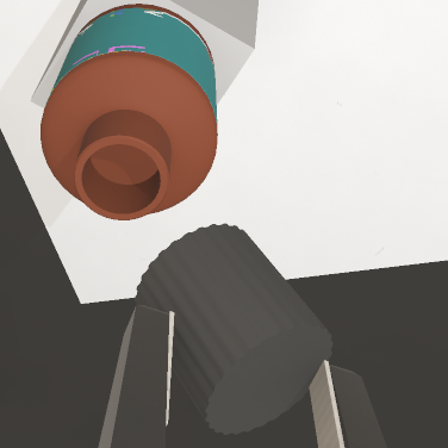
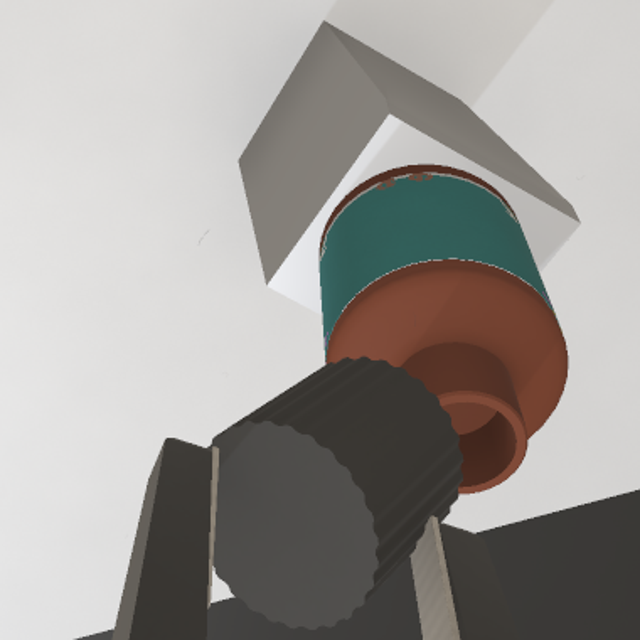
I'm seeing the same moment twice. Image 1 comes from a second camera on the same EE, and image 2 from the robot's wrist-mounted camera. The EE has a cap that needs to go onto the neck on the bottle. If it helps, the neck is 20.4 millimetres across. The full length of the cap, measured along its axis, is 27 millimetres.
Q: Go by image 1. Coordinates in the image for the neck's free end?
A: (121, 179)
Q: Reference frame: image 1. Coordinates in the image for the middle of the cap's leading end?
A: (195, 276)
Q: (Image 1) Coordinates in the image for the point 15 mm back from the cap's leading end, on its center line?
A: (235, 331)
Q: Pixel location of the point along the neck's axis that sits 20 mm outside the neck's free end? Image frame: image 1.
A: (111, 230)
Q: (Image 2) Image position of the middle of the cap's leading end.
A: (374, 447)
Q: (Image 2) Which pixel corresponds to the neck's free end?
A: (462, 445)
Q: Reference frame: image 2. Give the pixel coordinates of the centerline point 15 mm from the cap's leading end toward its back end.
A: (324, 488)
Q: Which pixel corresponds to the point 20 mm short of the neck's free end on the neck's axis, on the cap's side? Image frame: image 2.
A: (483, 536)
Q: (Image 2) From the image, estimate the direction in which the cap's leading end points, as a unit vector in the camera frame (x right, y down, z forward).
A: [0.55, -0.14, 0.82]
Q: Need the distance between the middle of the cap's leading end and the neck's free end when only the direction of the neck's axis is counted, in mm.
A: 16.5 mm
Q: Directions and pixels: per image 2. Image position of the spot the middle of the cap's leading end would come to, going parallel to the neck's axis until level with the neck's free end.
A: (365, 378)
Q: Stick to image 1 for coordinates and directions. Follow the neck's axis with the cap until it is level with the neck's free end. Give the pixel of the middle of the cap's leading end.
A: (195, 231)
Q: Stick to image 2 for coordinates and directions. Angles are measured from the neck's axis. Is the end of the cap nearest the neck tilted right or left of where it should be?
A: right
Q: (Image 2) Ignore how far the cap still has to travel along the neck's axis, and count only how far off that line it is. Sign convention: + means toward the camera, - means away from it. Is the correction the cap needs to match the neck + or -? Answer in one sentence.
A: The correction is -.
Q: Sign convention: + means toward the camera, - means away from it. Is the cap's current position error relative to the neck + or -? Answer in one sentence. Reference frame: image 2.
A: The error is +.
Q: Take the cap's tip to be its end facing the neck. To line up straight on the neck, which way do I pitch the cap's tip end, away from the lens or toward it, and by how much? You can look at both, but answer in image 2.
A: Toward the lens, 20°
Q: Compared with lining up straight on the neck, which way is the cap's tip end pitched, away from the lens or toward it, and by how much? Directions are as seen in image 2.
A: Away from the lens, 20°
